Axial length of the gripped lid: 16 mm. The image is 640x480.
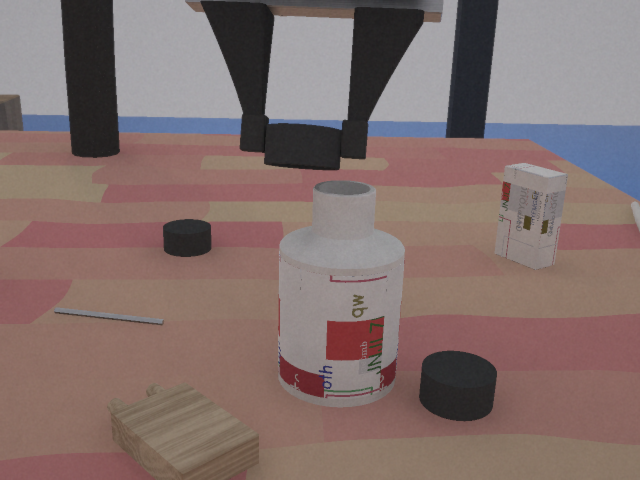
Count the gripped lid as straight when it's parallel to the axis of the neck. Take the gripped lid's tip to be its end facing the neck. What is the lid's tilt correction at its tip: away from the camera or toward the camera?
The tip needs 17° away from the camera.
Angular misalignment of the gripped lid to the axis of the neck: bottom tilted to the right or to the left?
Left
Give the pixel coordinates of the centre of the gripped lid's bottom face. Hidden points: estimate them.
(301,167)
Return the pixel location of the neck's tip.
(344,187)
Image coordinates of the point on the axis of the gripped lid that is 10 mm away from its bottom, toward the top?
(303,142)
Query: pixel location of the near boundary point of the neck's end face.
(345,196)
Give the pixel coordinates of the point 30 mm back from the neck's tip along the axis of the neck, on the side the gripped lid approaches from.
(347,115)
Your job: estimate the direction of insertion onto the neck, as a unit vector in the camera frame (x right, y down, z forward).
[-0.03, 0.94, 0.33]
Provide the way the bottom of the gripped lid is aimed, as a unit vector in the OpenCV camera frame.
[-0.08, 1.00, 0.04]
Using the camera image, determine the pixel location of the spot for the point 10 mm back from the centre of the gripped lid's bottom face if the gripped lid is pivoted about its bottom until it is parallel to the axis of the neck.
(302,143)
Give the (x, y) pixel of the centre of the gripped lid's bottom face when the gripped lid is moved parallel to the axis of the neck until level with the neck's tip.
(301,185)
